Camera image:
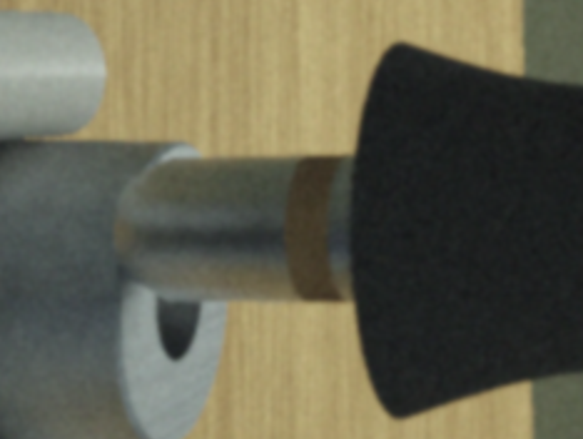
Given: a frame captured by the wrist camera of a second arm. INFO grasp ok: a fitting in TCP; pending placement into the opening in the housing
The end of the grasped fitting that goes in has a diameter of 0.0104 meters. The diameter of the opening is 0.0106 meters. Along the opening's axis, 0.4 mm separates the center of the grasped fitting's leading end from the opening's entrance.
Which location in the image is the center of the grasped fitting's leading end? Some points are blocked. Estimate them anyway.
[138, 229]
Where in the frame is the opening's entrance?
[180, 293]
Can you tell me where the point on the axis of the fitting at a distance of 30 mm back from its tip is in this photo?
[544, 227]
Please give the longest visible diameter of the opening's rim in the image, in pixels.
135 px
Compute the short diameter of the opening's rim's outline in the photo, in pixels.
47 px
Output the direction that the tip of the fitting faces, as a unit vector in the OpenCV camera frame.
[-0.98, 0.03, 0.21]
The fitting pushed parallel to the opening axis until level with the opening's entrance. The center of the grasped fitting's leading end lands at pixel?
[132, 229]
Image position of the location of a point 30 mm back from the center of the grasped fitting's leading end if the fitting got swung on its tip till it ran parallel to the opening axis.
[548, 236]
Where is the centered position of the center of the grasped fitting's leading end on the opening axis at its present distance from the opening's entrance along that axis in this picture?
[185, 293]
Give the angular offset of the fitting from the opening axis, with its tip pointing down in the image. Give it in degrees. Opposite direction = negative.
1.1
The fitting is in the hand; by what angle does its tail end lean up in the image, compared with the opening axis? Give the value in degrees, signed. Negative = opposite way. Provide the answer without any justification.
1.1
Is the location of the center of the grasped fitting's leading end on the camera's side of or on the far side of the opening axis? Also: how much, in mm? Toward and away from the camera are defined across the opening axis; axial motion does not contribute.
camera's side, 10 mm
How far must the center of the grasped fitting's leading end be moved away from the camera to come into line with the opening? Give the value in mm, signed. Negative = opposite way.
10
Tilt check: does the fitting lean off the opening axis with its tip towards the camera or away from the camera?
away
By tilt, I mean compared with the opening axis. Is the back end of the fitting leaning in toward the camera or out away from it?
toward
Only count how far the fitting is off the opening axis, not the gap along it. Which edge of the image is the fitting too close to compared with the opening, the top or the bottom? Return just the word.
top
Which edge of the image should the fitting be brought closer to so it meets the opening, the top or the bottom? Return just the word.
bottom
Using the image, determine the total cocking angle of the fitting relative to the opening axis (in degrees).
4.0 deg
